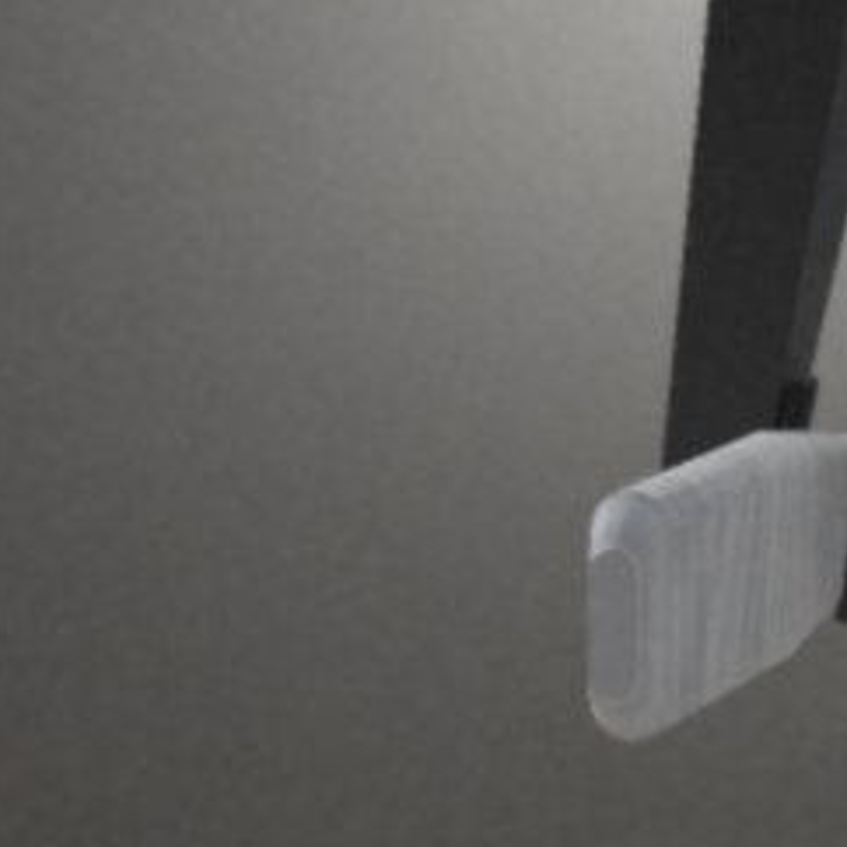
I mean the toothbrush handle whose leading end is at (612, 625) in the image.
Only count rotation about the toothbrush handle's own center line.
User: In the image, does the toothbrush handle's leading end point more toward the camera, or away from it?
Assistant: Toward

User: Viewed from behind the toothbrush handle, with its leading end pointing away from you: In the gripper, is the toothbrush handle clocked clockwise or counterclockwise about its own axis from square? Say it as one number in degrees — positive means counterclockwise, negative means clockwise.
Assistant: -11
